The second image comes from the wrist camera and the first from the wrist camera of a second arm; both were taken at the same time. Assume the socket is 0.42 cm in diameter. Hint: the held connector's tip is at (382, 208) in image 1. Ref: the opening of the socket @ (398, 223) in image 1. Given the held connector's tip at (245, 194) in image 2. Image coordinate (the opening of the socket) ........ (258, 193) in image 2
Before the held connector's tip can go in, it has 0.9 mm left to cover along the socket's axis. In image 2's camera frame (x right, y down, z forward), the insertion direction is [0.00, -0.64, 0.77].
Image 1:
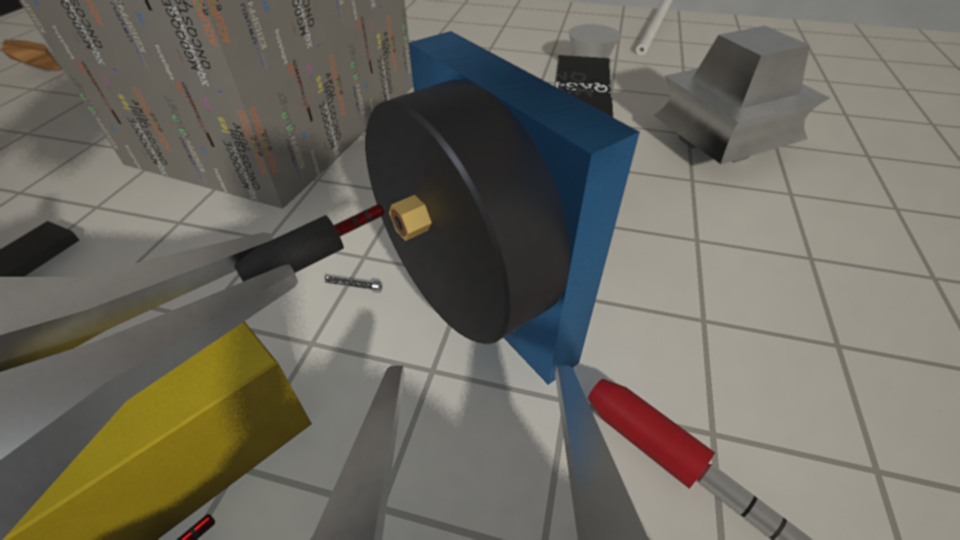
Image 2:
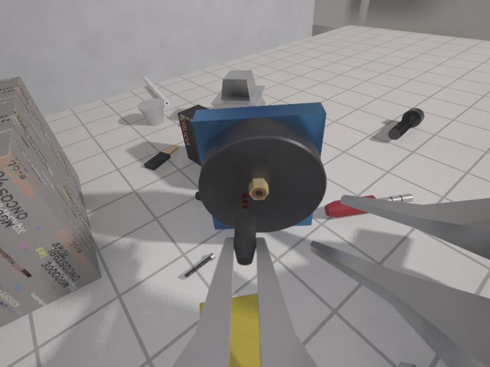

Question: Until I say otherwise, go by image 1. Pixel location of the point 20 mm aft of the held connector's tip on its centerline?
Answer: (313, 242)
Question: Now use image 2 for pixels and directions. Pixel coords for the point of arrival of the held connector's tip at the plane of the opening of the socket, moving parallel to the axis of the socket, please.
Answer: (245, 193)
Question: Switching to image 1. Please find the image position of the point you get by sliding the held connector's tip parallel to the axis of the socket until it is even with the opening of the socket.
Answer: (385, 207)
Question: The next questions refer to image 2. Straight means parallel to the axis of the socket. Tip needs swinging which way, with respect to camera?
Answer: Away from the camera.
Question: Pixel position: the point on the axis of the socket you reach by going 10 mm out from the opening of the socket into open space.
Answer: (259, 207)
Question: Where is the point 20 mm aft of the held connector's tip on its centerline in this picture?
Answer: (245, 225)
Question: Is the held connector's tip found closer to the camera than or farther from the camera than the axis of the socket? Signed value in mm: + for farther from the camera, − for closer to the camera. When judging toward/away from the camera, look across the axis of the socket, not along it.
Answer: 0
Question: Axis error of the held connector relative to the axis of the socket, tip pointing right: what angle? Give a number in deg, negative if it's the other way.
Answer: 1
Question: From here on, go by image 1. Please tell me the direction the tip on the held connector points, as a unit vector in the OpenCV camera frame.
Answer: [0.81, -0.47, 0.35]
